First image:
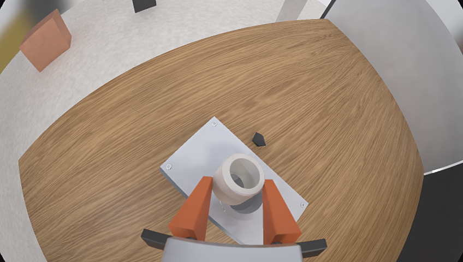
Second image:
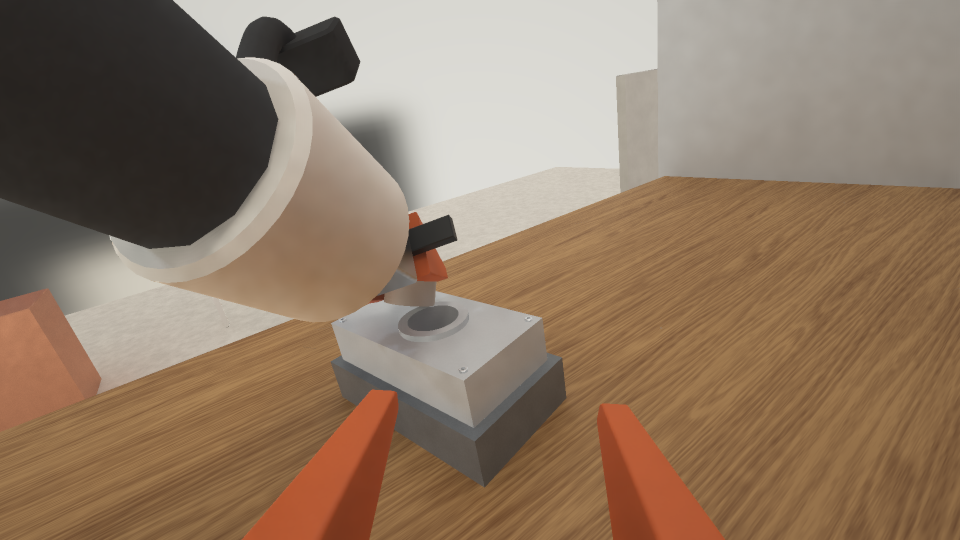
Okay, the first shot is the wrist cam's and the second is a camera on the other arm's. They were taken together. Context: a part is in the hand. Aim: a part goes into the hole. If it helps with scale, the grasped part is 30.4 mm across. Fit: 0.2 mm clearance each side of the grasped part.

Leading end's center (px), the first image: [231, 185]
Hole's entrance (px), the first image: [246, 195]
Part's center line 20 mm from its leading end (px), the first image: [243, 174]
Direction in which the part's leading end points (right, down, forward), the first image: [-0.39, 0.61, 0.69]
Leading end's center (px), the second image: [409, 302]
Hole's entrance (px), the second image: [433, 317]
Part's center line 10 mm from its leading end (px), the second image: [410, 286]
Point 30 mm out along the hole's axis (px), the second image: [422, 271]
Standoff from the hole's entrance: 0.82 cm
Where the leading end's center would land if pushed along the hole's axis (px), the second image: [412, 314]
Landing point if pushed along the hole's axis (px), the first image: [229, 185]
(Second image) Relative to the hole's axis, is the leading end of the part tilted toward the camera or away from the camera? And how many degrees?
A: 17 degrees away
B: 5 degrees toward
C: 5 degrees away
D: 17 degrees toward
D
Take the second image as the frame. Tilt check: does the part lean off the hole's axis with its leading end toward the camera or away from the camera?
Toward
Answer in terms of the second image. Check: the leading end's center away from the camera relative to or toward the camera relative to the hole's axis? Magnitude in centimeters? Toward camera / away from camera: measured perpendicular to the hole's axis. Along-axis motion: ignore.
Away, 1.07 cm
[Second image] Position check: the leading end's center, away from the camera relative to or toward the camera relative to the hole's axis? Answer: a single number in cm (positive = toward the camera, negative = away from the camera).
-1.07
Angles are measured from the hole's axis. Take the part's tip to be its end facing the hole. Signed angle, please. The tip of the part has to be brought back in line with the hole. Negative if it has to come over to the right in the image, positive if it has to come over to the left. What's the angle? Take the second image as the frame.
-18°
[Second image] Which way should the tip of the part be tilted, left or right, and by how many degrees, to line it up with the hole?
Right, 18 degrees
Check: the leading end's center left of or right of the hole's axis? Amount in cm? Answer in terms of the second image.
Left, 1.16 cm
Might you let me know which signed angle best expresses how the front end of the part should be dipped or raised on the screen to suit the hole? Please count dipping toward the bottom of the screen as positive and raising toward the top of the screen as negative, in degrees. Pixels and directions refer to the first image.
-19°
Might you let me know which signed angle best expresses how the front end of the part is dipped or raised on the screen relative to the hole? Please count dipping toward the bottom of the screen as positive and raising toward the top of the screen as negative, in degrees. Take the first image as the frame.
+19°
